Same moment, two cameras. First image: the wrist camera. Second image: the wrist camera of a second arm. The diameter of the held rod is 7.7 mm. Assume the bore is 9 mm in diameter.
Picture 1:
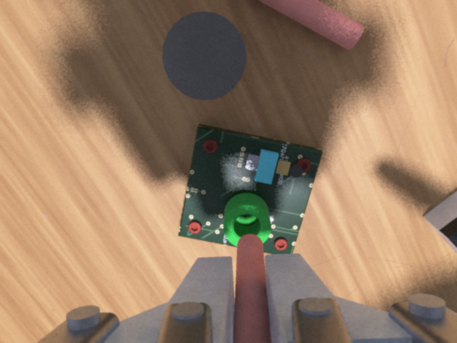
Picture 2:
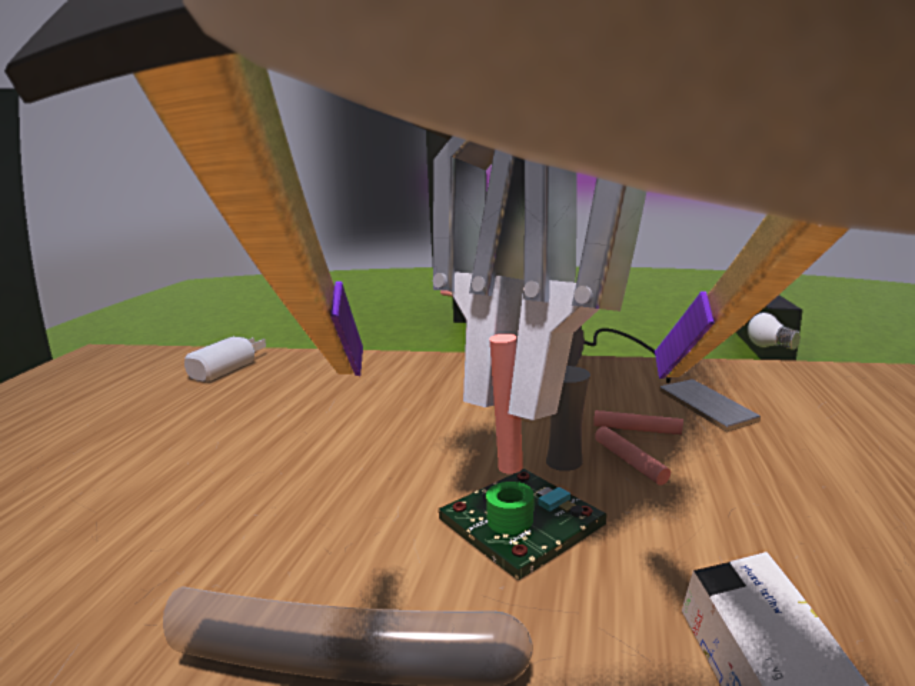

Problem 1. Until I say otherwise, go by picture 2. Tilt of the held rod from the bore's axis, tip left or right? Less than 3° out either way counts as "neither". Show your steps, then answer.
Tip at [510, 467]
30 mm back along its center line: [505, 379]
If it were straight, that would be at [509, 379]
The difference has a component of 3.9 px left
At about 3.41 px/mm, that's 3.9 / 3.41 = 1.1 mm
Its back end leans asin(1.1 / 30) = 2° that way, so its tip points right
Answer: neither
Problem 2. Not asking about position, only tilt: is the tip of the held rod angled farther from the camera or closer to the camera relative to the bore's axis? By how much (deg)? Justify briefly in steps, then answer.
If it were straight, the held rod would be seen about 59° from end-on
It's seen about 58° from end-on
Its back end leans 59 - 58 = 1° closer to the camera, so its tip points farther from the camera
Answer: farther, 1°
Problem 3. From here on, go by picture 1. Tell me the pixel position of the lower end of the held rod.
[250, 245]
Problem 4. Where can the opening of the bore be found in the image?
[247, 227]
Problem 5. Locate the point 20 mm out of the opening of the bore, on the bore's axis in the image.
[249, 260]
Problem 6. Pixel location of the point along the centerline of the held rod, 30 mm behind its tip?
[251, 319]
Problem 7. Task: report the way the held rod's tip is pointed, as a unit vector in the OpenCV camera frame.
[0.05, -0.35, 0.94]
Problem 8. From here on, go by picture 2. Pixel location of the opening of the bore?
[510, 494]
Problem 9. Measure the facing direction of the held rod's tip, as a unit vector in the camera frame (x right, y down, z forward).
[0.09, 0.94, 0.33]
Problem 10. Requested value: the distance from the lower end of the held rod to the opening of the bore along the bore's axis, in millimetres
11.0 mm
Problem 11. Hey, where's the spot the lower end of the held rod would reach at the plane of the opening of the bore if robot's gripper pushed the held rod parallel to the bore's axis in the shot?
[510, 495]
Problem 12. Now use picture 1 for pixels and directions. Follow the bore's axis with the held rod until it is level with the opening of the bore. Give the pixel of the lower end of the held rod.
[248, 228]
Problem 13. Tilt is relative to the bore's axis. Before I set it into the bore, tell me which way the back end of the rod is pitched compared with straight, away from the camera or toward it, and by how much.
Away from the camera by 2°
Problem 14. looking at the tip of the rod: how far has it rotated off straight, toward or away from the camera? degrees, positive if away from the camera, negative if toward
-2°
